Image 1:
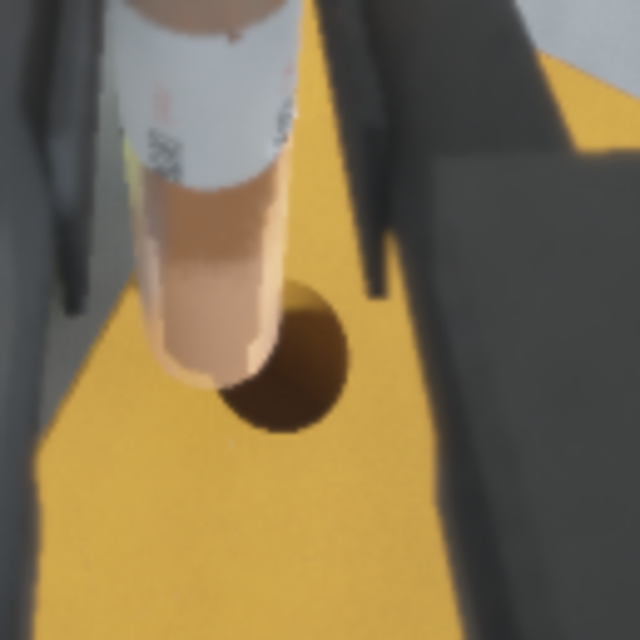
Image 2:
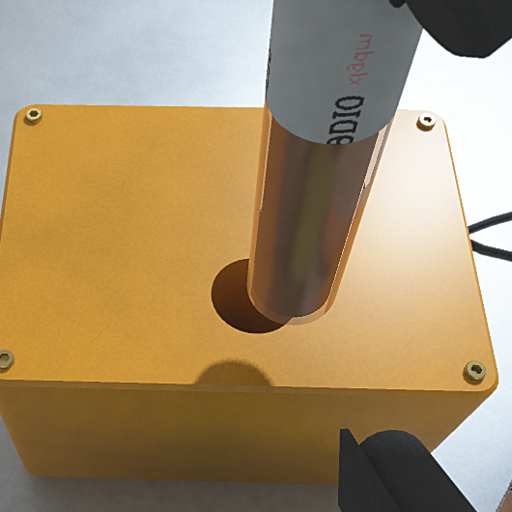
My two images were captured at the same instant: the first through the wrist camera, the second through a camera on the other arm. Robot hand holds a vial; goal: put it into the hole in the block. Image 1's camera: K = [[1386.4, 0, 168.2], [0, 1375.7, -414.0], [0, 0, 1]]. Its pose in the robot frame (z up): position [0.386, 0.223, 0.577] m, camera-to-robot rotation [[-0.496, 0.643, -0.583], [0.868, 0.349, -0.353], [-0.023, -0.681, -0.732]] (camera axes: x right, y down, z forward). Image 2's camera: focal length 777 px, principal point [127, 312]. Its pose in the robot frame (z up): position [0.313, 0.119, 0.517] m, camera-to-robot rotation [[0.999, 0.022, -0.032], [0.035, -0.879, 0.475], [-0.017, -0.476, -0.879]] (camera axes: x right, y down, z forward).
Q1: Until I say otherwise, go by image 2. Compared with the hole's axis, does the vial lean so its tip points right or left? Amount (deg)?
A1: 3 degrees right

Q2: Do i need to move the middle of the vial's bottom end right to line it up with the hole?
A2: No

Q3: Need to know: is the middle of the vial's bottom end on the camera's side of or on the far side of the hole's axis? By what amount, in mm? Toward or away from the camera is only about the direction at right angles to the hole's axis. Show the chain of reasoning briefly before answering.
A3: Image 2: tip at [291, 287], hole at [254, 295]
Image 1: tip at [210, 317], hole at [278, 352]
Let g be the gap along the axis, d the offset away from image 2's camera, and s the offset to the right in image 2
s ≈ 6.8 mm
In image 2 it looks 3.2 mm out along the axis: 0.51 g + 0.86 d - 0.03 s = 3.2
In image 1 it looks 2.4 mm out along the axis: 0.24 g - 0.56 d - 0.79 s = 2.4
Solving: g = 17.5 mm, d = -6.4 mm
Final answer: 6.4 mm to the camera's side

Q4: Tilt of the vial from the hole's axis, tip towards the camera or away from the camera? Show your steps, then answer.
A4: Tip at [291, 287]
50 mm back along its center line: [325, 121]
If it were straight, that would be at [350, 108]
The difference has a component of 17.3 px towards the camera
At about 5.32 px/mm, that's 17.3 / 5.32 = 3.3 mm
Its tail end leans asin(3.3 / 50) = 4° that way, so its tip points away from the camera
Final answer: Away
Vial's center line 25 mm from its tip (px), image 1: [209, 234]
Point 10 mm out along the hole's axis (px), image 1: [281, 332]
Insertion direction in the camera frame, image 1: [0.02, 0.68, 0.73]
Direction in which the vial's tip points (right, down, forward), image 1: [0.03, 0.74, 0.67]
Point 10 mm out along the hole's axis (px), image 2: [260, 271]
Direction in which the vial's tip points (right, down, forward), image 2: [0.09, 0.44, 0.90]
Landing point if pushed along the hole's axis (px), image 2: [277, 327]
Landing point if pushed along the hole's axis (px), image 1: [210, 354]

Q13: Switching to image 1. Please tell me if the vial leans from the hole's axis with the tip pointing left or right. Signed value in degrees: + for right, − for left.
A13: 0
